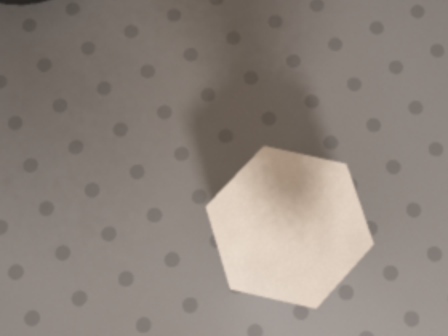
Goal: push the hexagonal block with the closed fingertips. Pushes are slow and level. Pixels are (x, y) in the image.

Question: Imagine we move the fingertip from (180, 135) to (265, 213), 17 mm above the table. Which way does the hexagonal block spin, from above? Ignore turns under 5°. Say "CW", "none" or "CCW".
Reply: none
